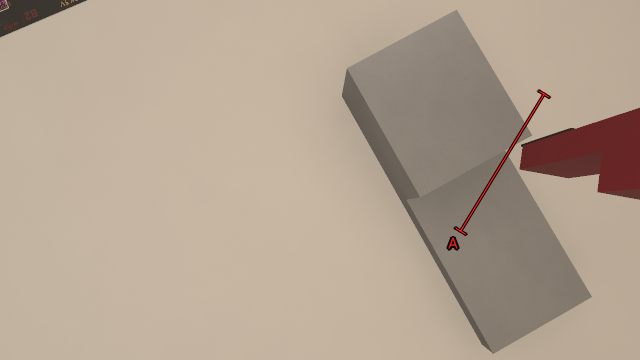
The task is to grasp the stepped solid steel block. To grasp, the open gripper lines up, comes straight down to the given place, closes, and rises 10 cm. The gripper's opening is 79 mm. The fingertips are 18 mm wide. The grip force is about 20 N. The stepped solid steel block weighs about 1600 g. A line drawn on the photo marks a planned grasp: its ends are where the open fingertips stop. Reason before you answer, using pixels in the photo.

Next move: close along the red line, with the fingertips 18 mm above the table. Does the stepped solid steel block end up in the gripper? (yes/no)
Open fingertips: (460, 231) and (544, 94)
Way in: clear.
The fingers overlap it by 22 mm from their tips.
They meet a corner or a slope.
That's too steep for friction to hold.
Answer: no
